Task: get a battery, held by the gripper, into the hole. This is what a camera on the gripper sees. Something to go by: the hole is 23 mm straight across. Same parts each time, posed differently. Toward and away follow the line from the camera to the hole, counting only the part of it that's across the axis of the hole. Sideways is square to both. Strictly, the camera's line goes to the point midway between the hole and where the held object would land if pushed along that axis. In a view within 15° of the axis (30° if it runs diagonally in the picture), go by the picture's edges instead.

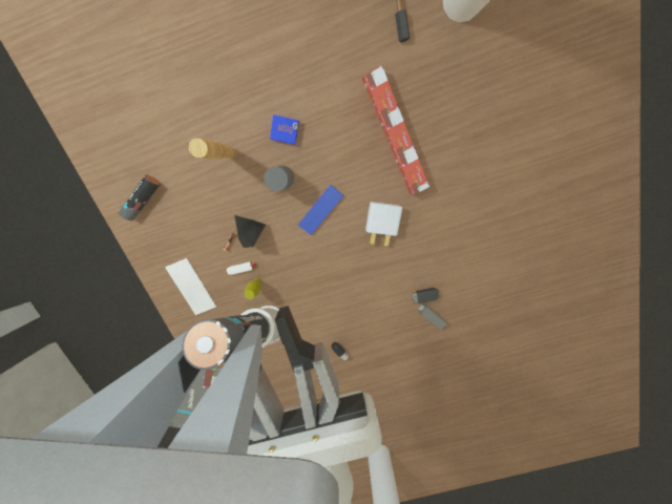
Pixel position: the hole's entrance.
[254, 328]
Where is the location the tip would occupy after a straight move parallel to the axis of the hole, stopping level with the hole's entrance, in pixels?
[254, 328]
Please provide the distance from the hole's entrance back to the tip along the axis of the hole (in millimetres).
0 mm

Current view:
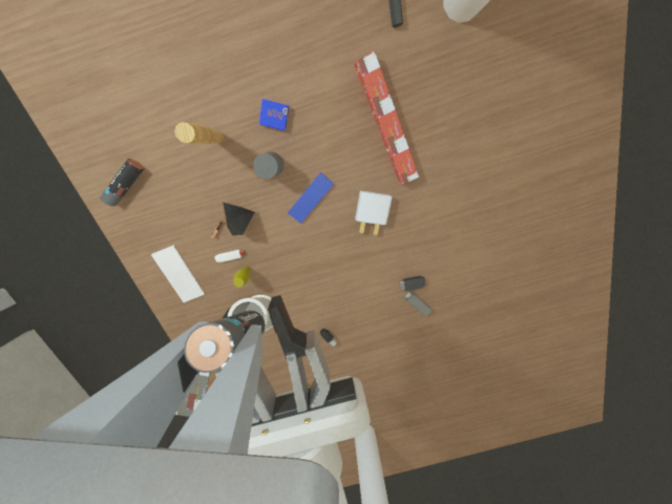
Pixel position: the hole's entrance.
[247, 318]
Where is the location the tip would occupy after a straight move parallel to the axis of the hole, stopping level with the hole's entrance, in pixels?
[250, 325]
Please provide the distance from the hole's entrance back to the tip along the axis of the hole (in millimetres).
2 mm

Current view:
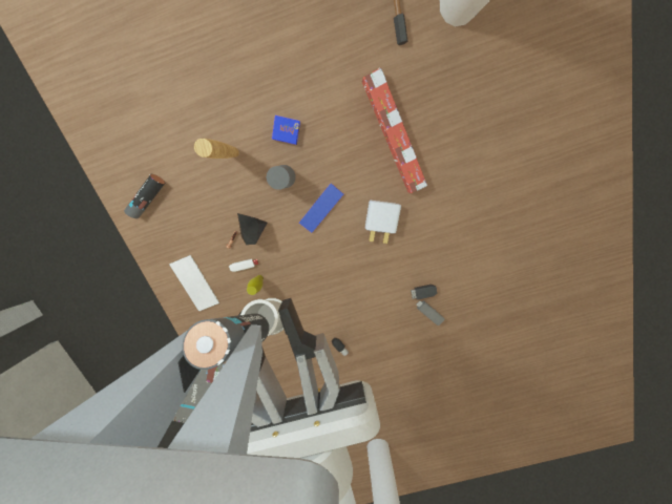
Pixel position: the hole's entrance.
[259, 319]
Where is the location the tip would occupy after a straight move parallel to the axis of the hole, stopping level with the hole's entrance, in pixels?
[258, 327]
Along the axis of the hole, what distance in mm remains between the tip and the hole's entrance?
Can't tell exactly at this size: about 1 to 23 mm. A closer look would help.

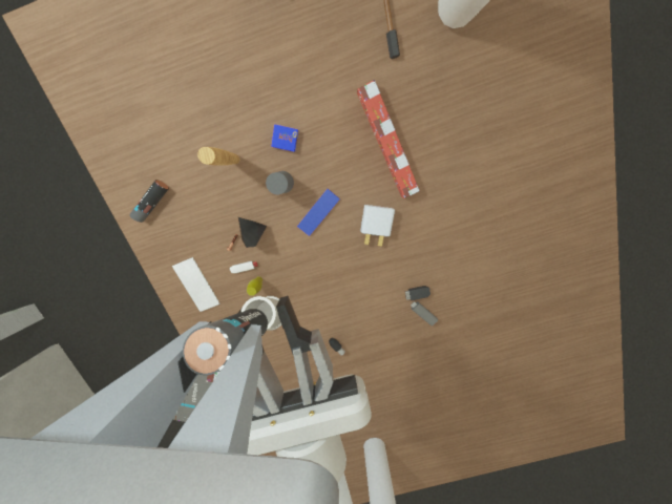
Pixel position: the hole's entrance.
[258, 314]
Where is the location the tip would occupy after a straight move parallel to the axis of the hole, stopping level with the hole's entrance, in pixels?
[263, 321]
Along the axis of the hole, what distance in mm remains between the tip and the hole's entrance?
Can't tell exactly at this size: about 17 to 41 mm. A closer look would help.

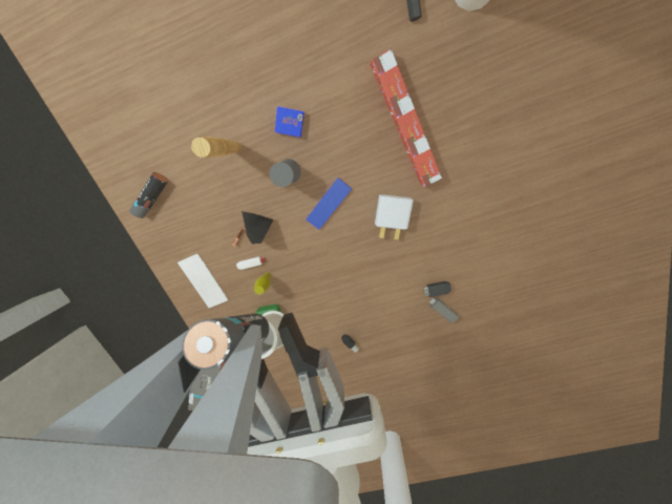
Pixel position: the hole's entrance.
[257, 338]
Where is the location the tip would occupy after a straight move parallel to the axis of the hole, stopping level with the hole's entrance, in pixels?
[255, 328]
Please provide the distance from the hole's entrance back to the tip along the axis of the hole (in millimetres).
2 mm

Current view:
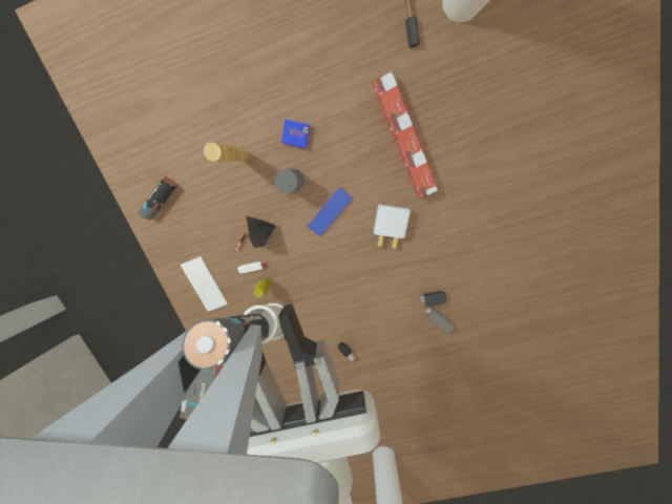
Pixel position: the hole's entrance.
[258, 324]
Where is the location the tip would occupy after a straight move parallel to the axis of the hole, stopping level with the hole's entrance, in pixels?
[258, 327]
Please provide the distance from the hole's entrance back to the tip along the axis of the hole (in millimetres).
10 mm
